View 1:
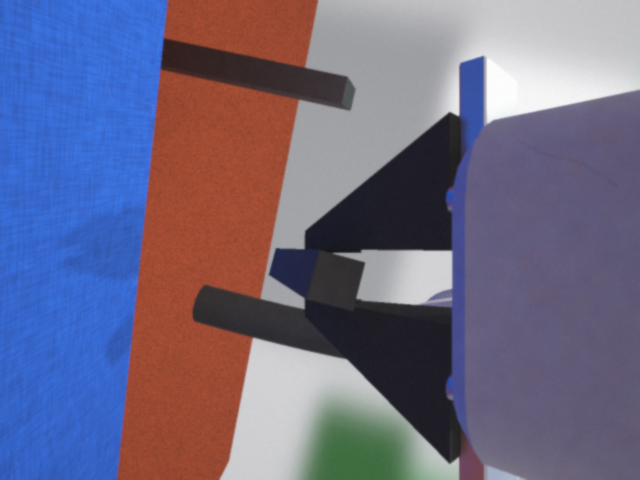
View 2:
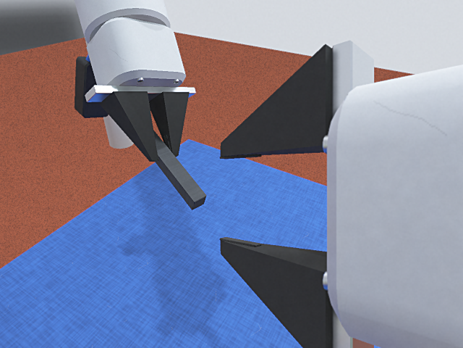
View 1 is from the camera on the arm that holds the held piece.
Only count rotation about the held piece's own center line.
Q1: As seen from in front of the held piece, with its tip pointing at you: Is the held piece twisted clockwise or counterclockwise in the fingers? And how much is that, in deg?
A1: 15° counterclockwise
